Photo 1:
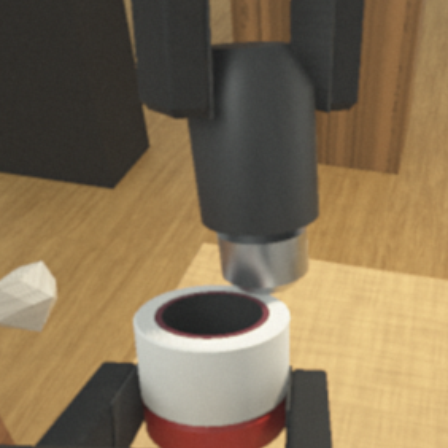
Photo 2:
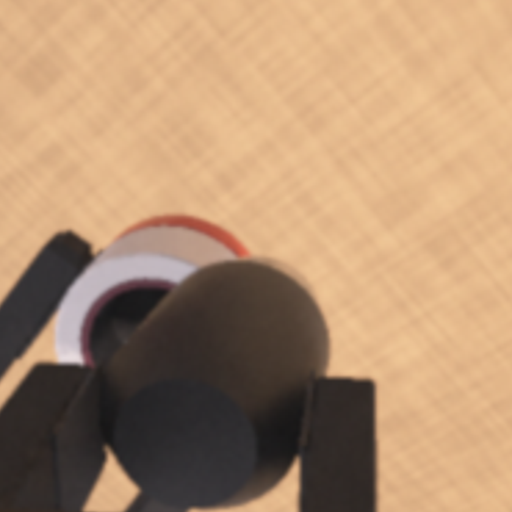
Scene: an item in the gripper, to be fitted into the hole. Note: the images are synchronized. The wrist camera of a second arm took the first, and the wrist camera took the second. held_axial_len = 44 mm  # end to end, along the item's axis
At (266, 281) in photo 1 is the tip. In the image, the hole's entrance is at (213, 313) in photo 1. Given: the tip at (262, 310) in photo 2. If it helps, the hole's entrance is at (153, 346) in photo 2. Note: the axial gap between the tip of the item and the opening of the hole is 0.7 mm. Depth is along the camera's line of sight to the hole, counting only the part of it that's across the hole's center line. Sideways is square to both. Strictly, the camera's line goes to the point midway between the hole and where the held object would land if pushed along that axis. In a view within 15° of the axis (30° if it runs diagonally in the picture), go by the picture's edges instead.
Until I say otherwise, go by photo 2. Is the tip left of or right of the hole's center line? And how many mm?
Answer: Right, 12.2 mm
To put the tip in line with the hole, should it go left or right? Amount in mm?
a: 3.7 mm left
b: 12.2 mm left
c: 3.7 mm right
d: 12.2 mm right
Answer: b
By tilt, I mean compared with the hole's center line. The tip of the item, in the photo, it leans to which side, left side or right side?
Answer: right
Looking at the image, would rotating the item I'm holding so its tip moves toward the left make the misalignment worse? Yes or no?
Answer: No
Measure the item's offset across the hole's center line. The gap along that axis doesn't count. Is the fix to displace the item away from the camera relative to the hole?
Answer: Yes
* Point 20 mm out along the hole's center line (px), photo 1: (207, 205)
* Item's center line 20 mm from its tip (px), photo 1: (258, 184)
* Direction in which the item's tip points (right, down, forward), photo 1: [0.03, 0.87, 0.49]
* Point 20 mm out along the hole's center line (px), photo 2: (122, 403)
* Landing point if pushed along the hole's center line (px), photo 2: (263, 309)
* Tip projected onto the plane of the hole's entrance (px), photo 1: (266, 284)
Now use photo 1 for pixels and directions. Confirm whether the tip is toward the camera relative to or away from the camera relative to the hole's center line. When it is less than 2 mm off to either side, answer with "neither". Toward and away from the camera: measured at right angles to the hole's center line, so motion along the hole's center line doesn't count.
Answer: Away
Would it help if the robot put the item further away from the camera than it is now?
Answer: No
